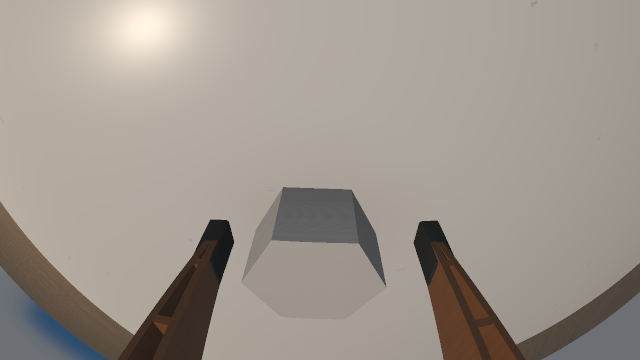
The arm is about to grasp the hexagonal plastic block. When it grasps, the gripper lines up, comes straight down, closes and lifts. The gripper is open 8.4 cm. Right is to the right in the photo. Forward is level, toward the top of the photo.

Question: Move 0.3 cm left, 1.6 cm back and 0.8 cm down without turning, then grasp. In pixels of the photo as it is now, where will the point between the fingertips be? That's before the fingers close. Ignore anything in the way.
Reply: (318, 246)

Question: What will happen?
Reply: It's held firmly, and lifts cleanly.
